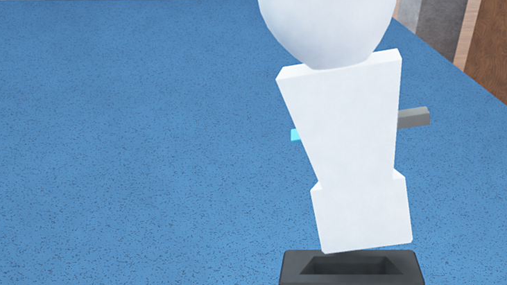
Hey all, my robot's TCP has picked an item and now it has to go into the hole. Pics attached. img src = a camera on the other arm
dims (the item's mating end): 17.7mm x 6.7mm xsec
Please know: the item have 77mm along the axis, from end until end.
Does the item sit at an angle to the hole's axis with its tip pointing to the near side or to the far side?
far side
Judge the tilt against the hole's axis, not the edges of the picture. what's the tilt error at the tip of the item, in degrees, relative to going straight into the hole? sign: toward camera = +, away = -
-4°
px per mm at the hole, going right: 5.2
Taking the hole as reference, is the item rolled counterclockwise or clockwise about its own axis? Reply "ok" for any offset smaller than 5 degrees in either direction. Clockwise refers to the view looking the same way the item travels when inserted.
ok
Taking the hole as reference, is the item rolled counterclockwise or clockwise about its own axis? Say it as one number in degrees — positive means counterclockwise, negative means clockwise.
-3
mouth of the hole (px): (350, 265)
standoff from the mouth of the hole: 0.28 cm
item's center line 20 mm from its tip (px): (352, 146)
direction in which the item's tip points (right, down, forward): [0.17, 0.91, 0.38]
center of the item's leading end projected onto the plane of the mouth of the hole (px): (366, 253)
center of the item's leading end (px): (367, 240)
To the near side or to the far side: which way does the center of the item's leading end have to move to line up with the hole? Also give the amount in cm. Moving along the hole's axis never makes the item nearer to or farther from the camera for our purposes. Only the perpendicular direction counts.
near side, 0.57 cm
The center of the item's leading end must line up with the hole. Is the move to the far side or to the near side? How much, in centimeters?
near side, 0.57 cm
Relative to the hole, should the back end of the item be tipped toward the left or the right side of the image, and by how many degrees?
Toward the right side, 9 degrees
